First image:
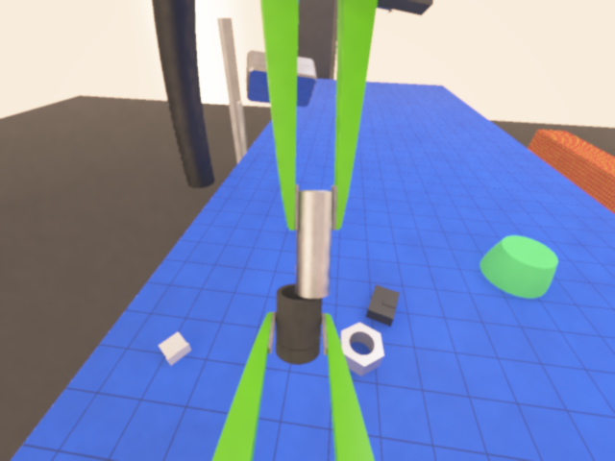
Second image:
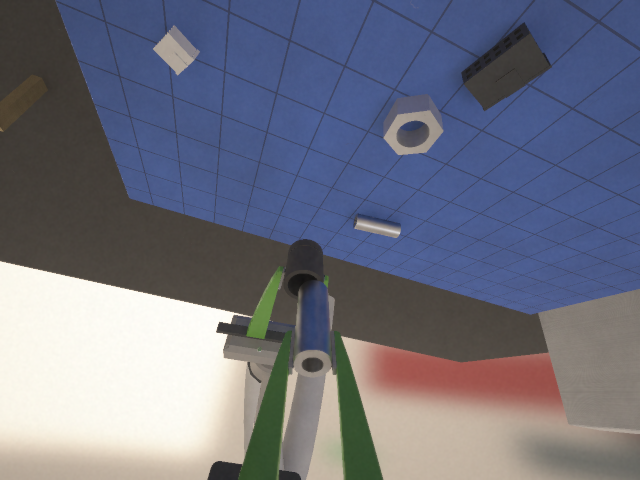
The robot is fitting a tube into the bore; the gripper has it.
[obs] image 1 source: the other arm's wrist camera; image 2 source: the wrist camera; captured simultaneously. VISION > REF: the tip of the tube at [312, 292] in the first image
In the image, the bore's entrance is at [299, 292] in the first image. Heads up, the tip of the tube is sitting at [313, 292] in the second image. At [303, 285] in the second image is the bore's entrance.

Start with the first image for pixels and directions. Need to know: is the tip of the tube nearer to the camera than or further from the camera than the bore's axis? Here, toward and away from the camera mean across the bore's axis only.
Nearer

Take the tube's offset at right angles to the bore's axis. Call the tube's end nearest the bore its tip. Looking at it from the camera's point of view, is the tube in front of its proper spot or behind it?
front

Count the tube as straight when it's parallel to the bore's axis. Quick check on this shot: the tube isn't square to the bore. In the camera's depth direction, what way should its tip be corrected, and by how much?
Away from the camera, 5°

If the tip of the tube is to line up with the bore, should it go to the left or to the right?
Left

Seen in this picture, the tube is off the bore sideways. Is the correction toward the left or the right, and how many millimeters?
Toward the left, 7 mm

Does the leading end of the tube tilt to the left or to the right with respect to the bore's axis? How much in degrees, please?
Right, 1°

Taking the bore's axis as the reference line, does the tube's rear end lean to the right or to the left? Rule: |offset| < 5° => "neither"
neither

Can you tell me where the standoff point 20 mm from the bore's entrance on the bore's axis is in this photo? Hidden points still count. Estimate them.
[300, 257]

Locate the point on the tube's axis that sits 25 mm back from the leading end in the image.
[313, 247]

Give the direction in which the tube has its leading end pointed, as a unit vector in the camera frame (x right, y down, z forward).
[-0.02, 0.99, 0.11]

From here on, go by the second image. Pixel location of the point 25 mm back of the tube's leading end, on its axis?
[313, 319]

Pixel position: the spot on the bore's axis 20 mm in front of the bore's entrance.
[302, 308]

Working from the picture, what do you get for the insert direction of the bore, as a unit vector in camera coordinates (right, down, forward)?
[-0.01, -0.53, 0.85]

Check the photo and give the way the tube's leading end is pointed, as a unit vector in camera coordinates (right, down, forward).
[-0.01, -0.46, 0.89]

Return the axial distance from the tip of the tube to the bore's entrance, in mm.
1 mm

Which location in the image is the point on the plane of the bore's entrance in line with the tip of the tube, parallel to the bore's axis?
[313, 290]

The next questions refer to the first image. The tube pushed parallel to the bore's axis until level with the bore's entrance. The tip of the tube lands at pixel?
[312, 294]

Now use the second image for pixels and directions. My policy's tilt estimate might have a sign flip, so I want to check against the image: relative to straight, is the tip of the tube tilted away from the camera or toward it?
The tip is tilted away from the camera.

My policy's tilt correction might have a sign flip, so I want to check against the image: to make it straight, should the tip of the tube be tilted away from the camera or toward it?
The tip should be tilted toward the camera.
